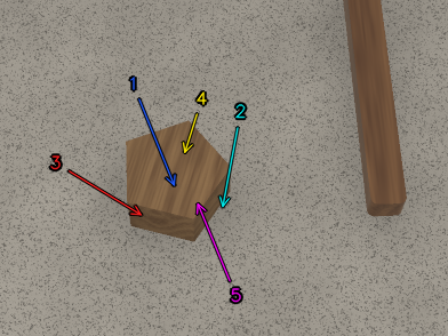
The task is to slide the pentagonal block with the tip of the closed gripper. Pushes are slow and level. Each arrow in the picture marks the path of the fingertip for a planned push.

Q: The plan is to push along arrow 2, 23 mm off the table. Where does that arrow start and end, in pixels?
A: From (237, 127) to (222, 206)

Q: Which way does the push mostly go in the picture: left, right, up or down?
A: down

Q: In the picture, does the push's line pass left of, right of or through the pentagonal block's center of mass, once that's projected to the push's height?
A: Right of it

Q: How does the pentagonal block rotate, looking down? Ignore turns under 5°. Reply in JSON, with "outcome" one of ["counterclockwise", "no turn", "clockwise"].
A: {"outcome": "clockwise"}
